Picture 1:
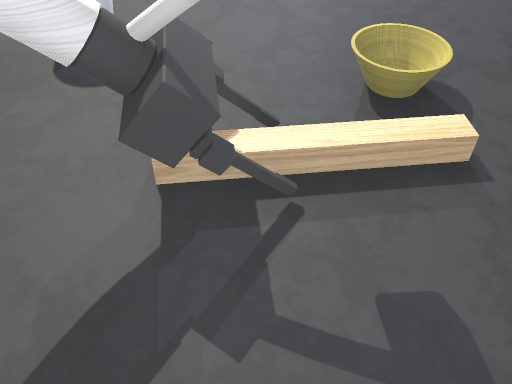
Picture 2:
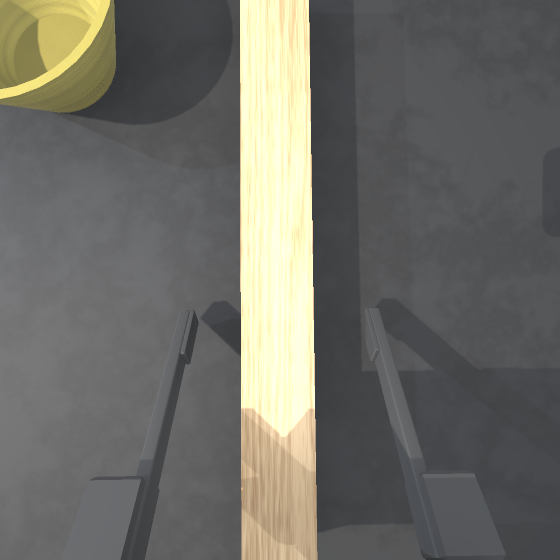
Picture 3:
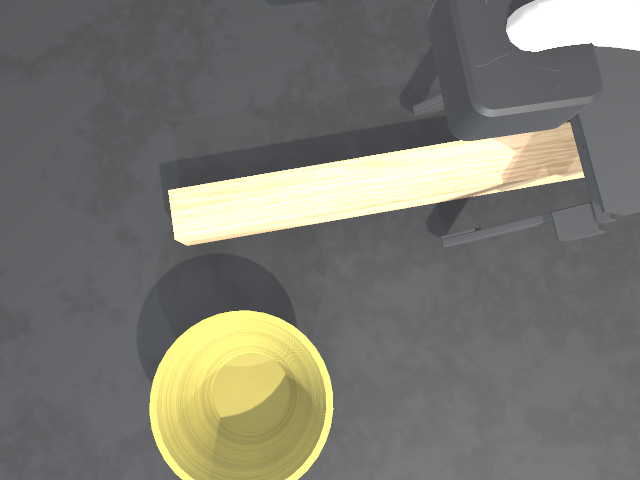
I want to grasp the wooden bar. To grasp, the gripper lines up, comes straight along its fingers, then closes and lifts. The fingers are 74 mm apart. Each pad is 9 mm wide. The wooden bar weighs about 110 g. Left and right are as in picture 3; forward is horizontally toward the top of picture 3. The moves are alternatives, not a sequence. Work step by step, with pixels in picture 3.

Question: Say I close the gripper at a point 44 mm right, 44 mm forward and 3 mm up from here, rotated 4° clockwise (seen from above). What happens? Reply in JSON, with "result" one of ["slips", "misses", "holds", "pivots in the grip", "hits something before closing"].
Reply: Open fingertips: [492, 46] and [512, 162]
Their height above the table: 11 mm
Way in: a finger hits the wooden bar at [563, 153].
Answer: {"result": "hits something before closing"}

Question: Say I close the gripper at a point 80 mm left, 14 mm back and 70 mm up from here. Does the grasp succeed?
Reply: Open fingertips: [274, 90] and [302, 245]
Their height above the table: 79 mm
Way in: clear.
Between the pads: nothing. They close 64 mm to the side of it.
Answer: No

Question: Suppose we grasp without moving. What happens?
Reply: Open fingertips: [417, 117] and [443, 236]
Their height above the table: 9 mm
Way in: clear.
The fingers overlap it by 32 mm from their tips.
Width at the pads: 27 mm
Once gripped, the pads press on it head-on.
Weight: about 110 g
Center of mass: [391, 182]
The pads can hold that.
Answer: It's held firmly, and lifts cleanly.

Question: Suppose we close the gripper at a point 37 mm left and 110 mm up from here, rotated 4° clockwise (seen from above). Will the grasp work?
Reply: Open fingertips: [381, 10] and [405, 193]
Their height above the table: 118 mm
Way in: clear.
Between the pads: nothing. They close 116 mm to the side of it.
Answer: No

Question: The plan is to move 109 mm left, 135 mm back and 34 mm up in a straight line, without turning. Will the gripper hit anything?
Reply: Path of the gripper's tip: [430, 175] to [232, 424]
Height above the table: 9 mm to 43 mm
After 37 mm, a finger hits the wooden bar at [378, 158].
Answer: Yes.

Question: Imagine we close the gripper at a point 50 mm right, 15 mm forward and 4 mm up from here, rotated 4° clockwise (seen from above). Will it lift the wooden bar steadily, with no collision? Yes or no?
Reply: Open fingertips: [505, 90] and [525, 210]
Their height above the table: 13 mm
Way in: clear.
The fingers overlap it by 26 mm from their tips.
Width at the pads: 30 mm
Once gripped, the pads press on it about 5° from head-on.
Weight: about 110 g
Center of mass: [391, 182]
The pads can hold that.
Answer: Yes
